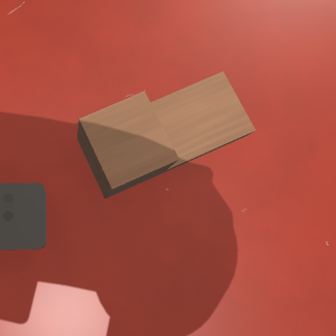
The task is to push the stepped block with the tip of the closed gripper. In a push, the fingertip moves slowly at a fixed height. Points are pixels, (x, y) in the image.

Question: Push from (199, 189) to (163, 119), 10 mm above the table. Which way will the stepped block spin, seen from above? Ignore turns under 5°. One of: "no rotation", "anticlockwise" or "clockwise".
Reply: anticlockwise

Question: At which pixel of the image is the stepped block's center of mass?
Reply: (145, 139)

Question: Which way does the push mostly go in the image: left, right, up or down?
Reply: up
